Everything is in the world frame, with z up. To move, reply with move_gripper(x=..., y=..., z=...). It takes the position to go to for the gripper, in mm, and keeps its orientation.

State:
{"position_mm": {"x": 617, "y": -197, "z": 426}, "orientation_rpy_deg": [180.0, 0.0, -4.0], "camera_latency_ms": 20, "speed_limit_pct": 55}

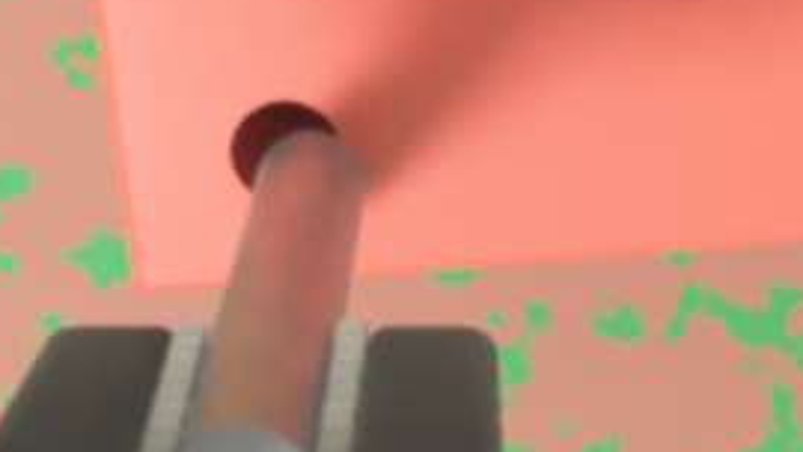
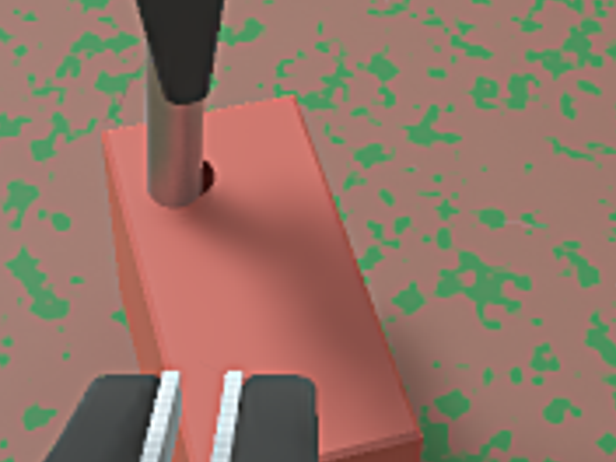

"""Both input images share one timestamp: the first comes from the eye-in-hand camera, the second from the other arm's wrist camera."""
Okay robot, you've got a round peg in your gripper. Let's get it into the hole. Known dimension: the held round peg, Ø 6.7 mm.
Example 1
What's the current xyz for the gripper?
{"x": 617, "y": -197, "z": 426}

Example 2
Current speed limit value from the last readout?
55%
